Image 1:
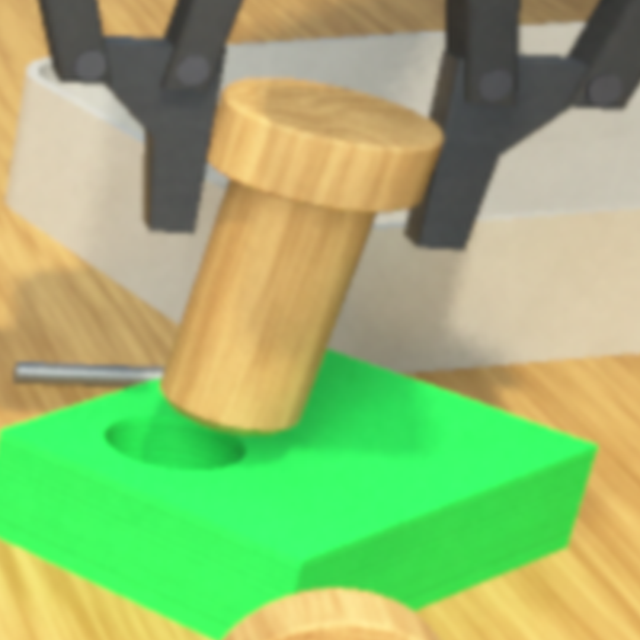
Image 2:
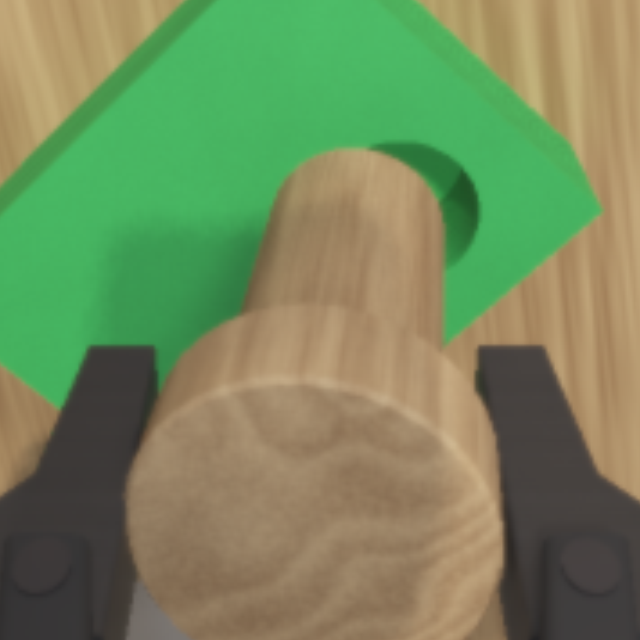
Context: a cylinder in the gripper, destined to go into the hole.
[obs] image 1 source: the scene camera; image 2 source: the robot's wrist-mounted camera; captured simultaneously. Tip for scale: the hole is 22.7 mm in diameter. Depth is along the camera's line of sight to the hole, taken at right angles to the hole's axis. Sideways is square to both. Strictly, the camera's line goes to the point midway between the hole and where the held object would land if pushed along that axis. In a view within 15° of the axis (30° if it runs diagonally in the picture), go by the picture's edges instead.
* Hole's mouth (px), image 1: [174, 442]
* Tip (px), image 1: [225, 410]
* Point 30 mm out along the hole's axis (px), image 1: [210, 272]
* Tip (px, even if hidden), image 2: [357, 219]
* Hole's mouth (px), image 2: [398, 214]
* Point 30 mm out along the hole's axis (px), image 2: [417, 360]
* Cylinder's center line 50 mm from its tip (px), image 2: [309, 535]
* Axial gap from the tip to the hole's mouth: 8.2 mm
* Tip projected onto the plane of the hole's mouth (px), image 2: [355, 186]
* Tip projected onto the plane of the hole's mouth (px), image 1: [215, 456]

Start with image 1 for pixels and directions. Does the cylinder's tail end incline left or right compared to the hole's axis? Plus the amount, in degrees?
Right, 7°

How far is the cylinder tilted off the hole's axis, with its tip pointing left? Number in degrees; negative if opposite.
+7

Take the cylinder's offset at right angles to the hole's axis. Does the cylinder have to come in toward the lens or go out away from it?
out

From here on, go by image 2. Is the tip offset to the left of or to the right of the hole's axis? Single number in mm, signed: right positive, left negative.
-5.6

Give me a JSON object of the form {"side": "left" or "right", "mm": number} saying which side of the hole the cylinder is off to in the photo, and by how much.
{"side": "left", "mm": 5.6}
